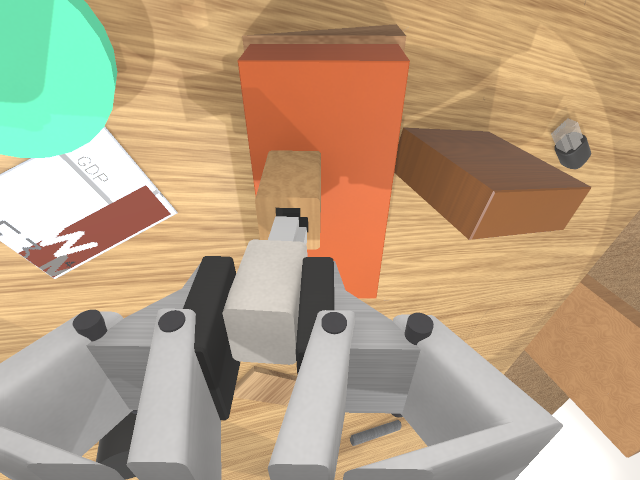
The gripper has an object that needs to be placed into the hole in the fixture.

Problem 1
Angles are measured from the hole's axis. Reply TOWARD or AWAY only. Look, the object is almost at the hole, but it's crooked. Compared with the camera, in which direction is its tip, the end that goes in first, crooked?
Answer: AWAY

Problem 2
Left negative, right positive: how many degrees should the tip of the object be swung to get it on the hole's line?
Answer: -4°

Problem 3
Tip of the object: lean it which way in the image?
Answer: Left

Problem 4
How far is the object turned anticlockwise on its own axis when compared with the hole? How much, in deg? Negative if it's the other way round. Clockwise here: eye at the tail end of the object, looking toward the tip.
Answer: 0

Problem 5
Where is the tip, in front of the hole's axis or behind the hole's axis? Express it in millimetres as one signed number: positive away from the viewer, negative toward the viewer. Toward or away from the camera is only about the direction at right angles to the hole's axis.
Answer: 0.2

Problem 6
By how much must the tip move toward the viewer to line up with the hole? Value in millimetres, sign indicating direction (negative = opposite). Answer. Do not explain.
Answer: 0.2
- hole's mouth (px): [288, 224]
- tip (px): [288, 233]
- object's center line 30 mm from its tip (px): [268, 308]
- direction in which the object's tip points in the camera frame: [0.08, -0.59, 0.81]
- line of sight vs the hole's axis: 37°
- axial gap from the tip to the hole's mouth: 3.7 mm
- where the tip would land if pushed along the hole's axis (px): [289, 225]
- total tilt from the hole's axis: 5°
